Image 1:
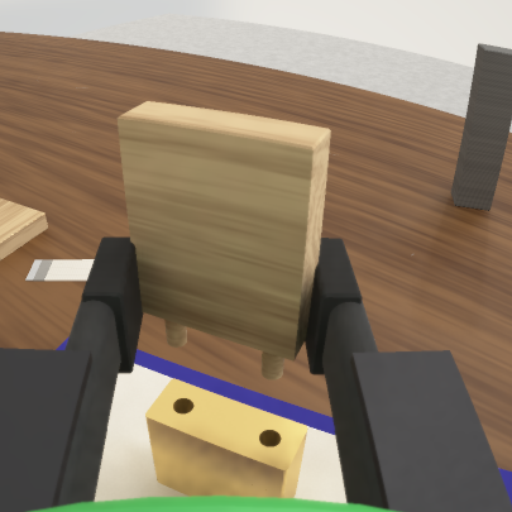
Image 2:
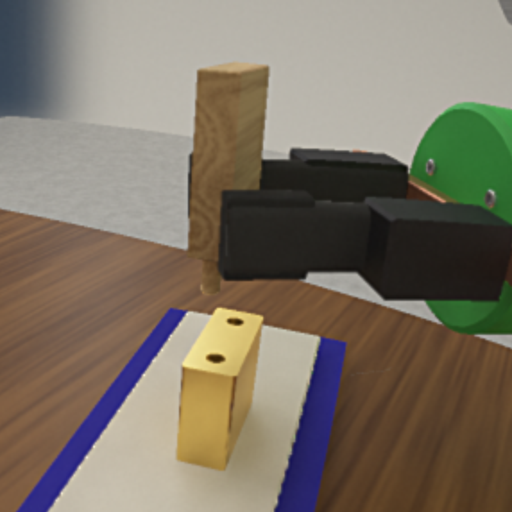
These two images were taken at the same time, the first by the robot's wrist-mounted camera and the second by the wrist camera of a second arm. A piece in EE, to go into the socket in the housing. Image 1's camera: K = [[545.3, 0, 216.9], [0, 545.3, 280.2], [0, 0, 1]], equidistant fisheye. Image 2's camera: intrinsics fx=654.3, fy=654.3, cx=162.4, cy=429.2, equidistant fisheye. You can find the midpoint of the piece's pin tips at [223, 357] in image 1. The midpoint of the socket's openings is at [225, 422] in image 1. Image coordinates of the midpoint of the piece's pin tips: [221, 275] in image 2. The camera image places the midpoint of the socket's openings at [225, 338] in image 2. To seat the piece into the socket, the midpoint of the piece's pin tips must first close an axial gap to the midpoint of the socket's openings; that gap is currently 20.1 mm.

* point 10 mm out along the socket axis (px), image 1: [225, 396]
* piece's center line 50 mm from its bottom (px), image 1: [220, 156]
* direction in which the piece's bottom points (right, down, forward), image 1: [0.01, 0.80, 0.60]
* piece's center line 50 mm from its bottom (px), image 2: [235, 93]
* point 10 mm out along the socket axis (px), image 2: [229, 307]
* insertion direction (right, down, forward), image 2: [-0.04, 0.81, 0.59]
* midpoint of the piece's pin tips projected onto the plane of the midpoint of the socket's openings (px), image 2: [215, 339]
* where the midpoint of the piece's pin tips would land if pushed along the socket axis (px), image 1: [223, 412]
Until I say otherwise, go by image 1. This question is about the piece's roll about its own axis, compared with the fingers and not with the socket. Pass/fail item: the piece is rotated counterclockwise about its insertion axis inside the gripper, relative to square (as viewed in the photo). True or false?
False
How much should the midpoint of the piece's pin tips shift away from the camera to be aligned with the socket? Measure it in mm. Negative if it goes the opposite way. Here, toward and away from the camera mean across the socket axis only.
-3.2
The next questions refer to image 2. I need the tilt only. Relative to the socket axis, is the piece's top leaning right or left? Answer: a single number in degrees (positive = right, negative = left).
0
